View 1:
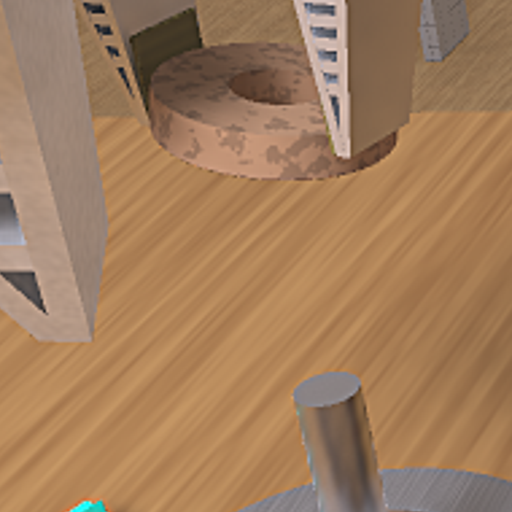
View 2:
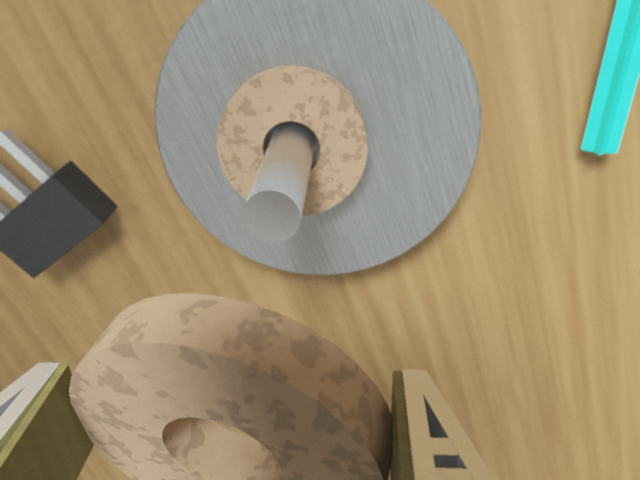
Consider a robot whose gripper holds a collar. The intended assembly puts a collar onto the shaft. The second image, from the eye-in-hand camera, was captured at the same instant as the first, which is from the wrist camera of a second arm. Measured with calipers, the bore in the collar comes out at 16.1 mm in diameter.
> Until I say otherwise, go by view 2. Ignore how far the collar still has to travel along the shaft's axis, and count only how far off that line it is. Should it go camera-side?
Yes.
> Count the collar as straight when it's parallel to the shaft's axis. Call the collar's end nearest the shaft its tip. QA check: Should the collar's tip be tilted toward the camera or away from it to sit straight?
The tip should be tilted 11° away from the camera.
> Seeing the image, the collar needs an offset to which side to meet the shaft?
The left
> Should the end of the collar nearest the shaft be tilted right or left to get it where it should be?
left
